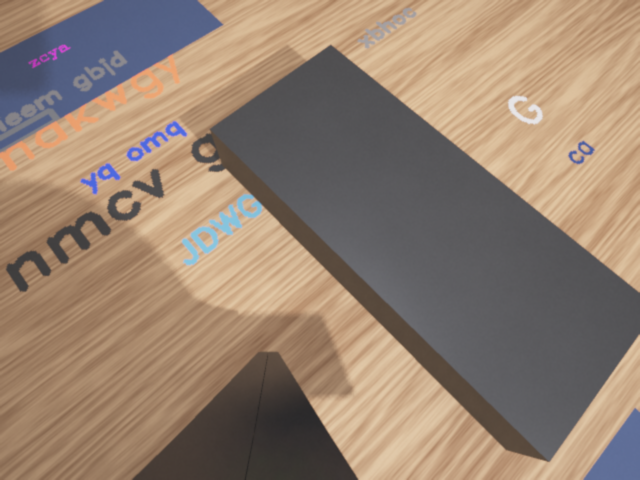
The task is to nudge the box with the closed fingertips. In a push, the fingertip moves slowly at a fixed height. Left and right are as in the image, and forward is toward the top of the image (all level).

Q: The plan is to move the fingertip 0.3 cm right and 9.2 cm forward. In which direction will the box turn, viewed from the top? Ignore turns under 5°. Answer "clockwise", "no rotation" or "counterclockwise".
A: clockwise
